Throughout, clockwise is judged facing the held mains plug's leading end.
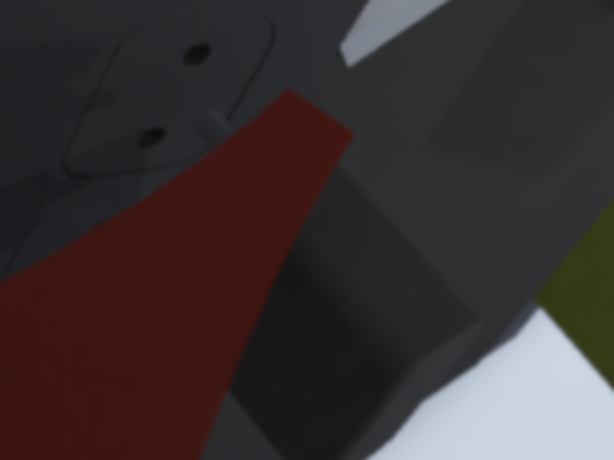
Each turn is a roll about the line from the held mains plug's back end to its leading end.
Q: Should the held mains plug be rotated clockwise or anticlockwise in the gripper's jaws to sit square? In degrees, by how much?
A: 12° anticlockwise
